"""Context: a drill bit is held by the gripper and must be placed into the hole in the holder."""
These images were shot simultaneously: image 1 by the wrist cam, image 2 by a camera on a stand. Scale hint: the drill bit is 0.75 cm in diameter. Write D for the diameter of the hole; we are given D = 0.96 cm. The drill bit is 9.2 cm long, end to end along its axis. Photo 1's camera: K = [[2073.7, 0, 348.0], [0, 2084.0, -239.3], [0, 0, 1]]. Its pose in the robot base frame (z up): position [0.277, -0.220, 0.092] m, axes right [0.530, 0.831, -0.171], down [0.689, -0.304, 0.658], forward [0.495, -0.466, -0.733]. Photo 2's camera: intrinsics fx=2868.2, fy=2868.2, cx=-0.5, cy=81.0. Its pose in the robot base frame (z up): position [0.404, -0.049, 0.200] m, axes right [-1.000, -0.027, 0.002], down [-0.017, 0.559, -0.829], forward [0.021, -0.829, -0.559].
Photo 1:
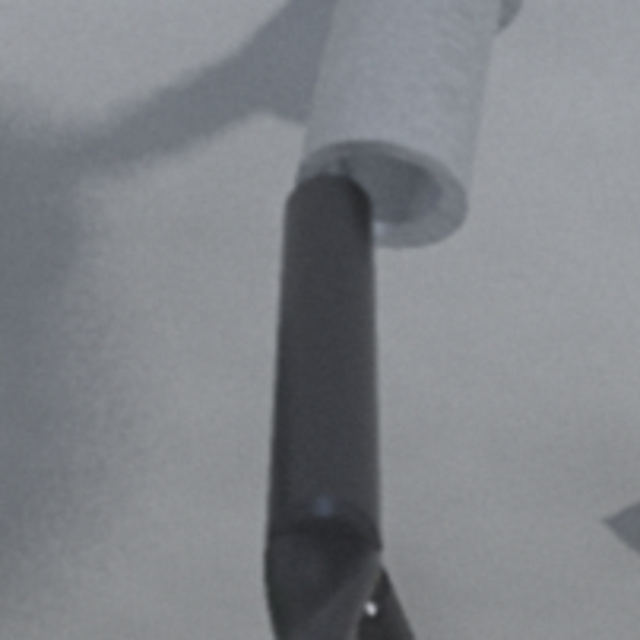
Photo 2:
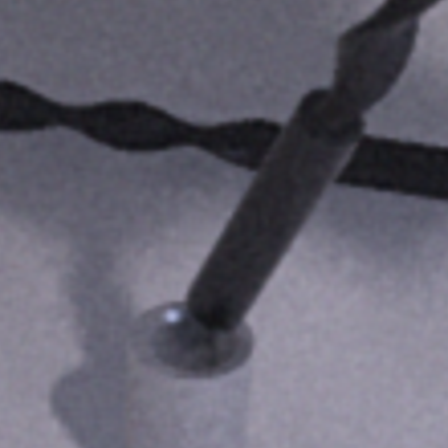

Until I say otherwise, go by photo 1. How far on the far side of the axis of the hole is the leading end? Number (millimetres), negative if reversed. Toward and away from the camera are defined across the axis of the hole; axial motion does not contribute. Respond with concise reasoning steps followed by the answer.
Photo 1: leading end at (329, 209), hole at (381, 195)
Photo 2: leading end at (214, 306), hole at (191, 339)
Let g be the gap along the axis, d the offset away from photo 1's camera, and s the offset to the right in photo 1
s ≈ -4.0 mm
In photo 1 it looks 1.9 mm out along the axis: 0.81 g + 0.59 d + 0.01 s = 1.9
In photo 2 it looks 2.5 mm across the axis (right is positive): -0.81 d - 0.59 s = 2.5
Solving: g = 2.5 mm, d = -0.2 mm
Answer: -0.2
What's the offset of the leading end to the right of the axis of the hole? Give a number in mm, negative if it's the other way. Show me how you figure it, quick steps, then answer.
Leading end at (329, 209), hole at (381, 195)
Gap along the axis ≈ 2.5 mm
Pushed straight in, it lands at (334, 184)
Its miss has a component of 47.9 px left
Scale that way ≈ 12.11 px/mm
Offset = 47.9 / 12.11 = 4.0 mm
Answer: -4.0
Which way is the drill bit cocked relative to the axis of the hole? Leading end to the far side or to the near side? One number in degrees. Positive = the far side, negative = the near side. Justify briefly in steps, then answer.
If it were straight, the drill bit would be seen about 55° from end-on
It's seen about 31° from end-on
Its rear end leans 55 - 31 = 24° to the near side, so its leading end points to the far side
Answer: 24
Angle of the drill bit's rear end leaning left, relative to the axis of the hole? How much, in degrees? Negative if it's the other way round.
-6
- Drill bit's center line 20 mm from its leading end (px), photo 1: (326, 353)
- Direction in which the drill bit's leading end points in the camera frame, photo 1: [0.00, -0.32, 0.95]
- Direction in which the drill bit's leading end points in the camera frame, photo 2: [-0.24, 0.55, 0.80]
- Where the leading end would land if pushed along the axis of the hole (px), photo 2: (213, 323)
